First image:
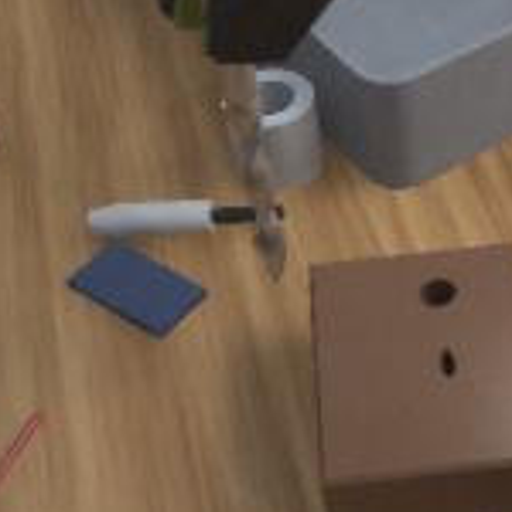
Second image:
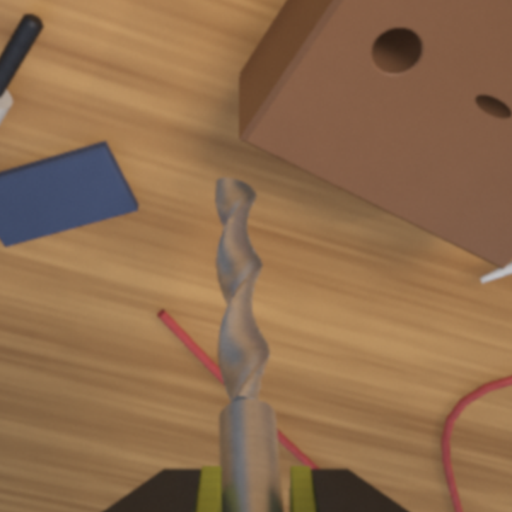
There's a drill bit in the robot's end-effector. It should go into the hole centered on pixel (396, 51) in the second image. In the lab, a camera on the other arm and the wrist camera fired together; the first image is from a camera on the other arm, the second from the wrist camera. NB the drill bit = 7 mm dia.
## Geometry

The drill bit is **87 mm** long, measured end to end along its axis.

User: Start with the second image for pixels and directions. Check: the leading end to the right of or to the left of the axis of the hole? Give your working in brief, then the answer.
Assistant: Leading end at (235, 187), hole at (396, 51)
Gap along the axis ≈ 2.0 mm
Pushed straight in, it lands at (235, 180)
Its miss has a component of 175.4 px to the left
Scale that way ≈ 6.18 px/mm
Offset = 175.4 / 6.18 = 28.4 mm
Final answer: left
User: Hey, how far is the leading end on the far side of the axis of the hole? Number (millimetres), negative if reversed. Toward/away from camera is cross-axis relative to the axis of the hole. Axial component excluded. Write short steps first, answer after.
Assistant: The second image: leading end at (235, 187), hole at (396, 51)
The first image: leading end at (274, 269), hole at (437, 291)
Let g be the gap along the axis, d the offset away from the second image's camera, and s the offset to the right in the second image
s ≈ -28.4 mm
In the second image it looks 12.4 mm out along the axis: 0.47 g + 0.86 d + 0.2 s = 12.4
In the first image it looks 6.9 mm out along the axis: 0.67 g - 0.5 d - 0.55 s = 6.9
Solving: g = 1.9 mm, d = 20.0 mm
Final answer: +20.0
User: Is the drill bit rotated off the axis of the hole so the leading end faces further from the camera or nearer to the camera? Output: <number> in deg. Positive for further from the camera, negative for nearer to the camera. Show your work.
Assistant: If it were straight, the drill bit would be seen about 35° from end-on
It's seen about 36° from end-on
Its rear end leans 36 - 35 = 1° further from the camera, so its leading end points nearer to the camera
Final answer: -1
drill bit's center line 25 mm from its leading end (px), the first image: (257, 185)
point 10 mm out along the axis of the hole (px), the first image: (435, 258)
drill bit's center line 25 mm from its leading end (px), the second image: (240, 287)
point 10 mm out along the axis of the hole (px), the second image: (406, 83)
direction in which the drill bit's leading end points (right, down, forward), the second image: [-0.05, -0.60, 0.80]
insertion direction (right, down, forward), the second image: [-0.01, -0.60, 0.80]
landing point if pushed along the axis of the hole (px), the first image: (276, 276)
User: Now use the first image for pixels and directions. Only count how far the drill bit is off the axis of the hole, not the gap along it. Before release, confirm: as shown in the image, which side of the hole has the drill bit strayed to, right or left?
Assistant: Left
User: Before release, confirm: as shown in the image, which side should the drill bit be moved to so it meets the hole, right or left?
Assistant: Right
